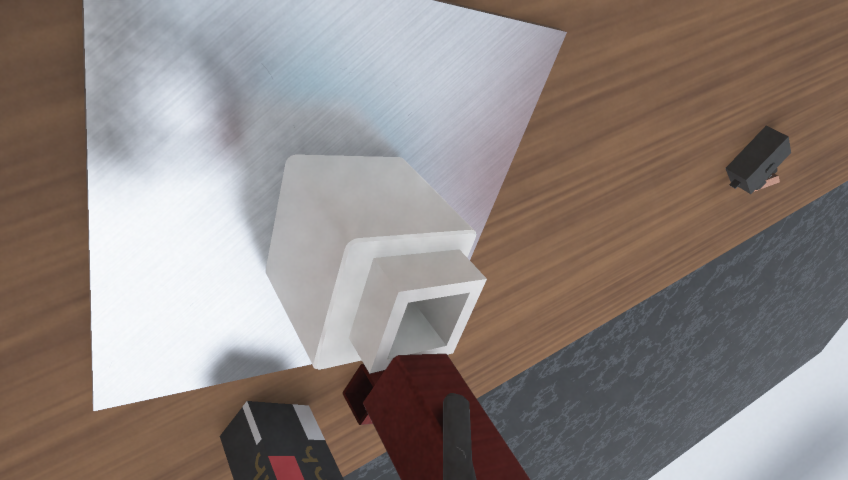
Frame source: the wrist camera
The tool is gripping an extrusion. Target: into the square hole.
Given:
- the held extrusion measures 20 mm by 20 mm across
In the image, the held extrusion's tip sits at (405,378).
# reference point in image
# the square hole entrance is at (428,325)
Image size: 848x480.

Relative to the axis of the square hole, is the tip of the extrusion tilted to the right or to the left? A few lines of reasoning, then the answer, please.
Tip at (405,378)
20 mm back along its center line: (441,439)
If it were straight, that would be at (443,437)
The difference has a component of 3.6 px to the left
At about 3.96 px/mm, that's 3.6 / 3.96 = 0.9 mm
Its rear end leans asin(0.9 / 20) = 3° that way, so its tip points to the right
Final answer: Right
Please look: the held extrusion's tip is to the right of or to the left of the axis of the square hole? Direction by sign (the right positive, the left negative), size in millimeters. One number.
-13.5
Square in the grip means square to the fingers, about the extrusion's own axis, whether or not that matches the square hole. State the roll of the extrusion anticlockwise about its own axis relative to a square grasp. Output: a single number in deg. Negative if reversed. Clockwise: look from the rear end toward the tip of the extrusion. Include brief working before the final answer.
Across its tip, its midline runs from (389,402) to (423,354)
Square in the fingers, that would run from (395,401) to (416,355)
So it's rolled about 13° clockwise
Final answer: -13
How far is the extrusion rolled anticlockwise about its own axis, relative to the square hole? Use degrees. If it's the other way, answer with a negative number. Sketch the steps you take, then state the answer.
Across its tip, its midline runs from (389,402) to (423,354)
Matched to the square hole, that would run from (395,401) to (416,355)
So it's rolled about 13° clockwise
Final answer: -13
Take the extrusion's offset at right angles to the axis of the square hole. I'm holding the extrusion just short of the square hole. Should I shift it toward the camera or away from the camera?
I should shift it toward the camera.
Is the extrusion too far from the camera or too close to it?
Too far from the camera, by 9.9 mm.
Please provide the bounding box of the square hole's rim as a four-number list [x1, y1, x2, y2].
[386, 292, 470, 359]
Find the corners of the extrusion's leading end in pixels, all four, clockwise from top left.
(395,355), (449,353), (415,399), (361,405)
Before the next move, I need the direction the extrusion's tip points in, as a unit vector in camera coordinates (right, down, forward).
[-0.47, -0.62, 0.63]
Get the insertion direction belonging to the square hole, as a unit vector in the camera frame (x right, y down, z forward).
[-0.50, -0.58, 0.64]
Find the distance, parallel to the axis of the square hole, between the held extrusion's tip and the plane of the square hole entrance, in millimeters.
3.5 mm
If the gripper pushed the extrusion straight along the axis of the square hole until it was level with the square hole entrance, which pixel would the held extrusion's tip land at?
(400,369)
